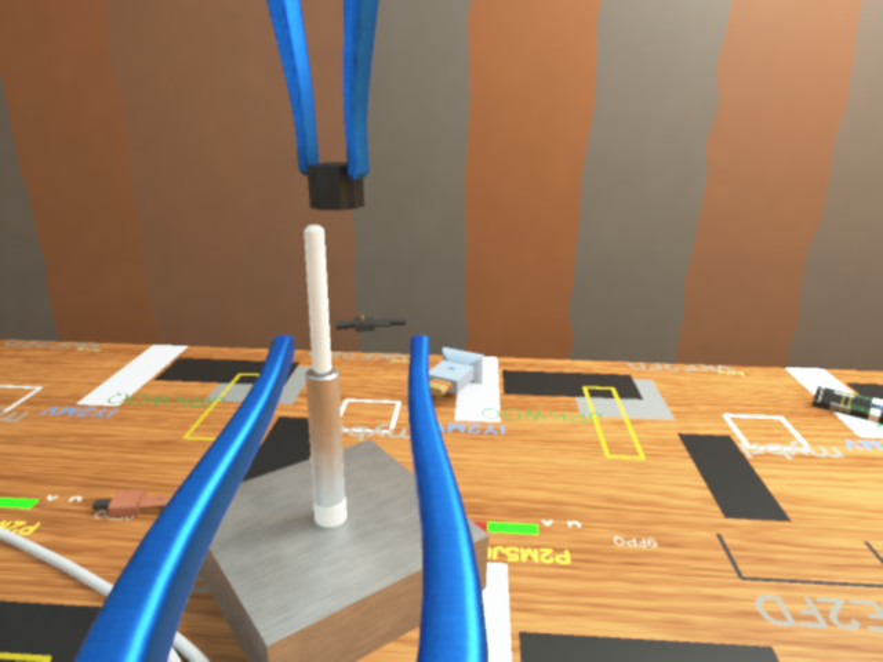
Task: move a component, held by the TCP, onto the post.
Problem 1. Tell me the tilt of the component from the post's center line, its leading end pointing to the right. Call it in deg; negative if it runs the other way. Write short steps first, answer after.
Leading end at [337, 206]
10 mm back along its center line: [335, 180]
If it were straight, that would be at [336, 180]
The difference has a component of 0.6 px to the left
At about 2.65 px/mm, that's 0.6 / 2.65 = 0.2 mm
Its top leans asin(0.2 / 10) = 1° that way, so its leading end points to the right
Answer: 1

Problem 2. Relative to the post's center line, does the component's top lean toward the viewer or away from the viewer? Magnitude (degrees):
Away, 1 deg

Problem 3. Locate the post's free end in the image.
[313, 226]

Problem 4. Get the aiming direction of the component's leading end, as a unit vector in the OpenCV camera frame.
[0.01, 0.94, 0.33]

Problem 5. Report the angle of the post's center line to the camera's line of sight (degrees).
79 deg

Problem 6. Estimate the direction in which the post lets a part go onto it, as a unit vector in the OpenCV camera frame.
[-0.01, 0.94, 0.35]

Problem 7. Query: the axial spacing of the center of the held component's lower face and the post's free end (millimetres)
5.6 mm

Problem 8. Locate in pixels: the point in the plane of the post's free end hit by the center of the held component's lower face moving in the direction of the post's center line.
[338, 221]

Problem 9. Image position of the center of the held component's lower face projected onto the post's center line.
[312, 211]
